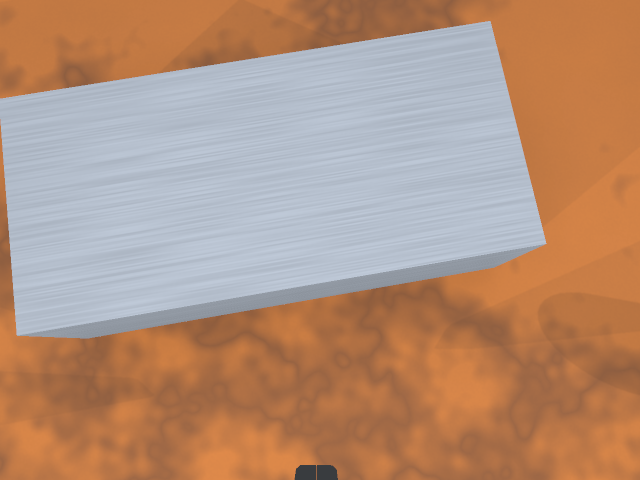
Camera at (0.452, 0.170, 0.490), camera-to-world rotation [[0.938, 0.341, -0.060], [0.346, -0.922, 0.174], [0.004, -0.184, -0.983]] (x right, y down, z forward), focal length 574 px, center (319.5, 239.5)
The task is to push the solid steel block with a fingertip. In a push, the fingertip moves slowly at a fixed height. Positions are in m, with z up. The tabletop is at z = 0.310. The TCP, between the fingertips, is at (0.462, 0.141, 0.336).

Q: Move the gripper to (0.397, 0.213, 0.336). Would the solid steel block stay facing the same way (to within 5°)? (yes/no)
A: no

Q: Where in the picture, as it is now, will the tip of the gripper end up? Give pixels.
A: (188, 135)

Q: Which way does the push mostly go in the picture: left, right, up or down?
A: up

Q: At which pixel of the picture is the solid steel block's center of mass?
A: (272, 192)
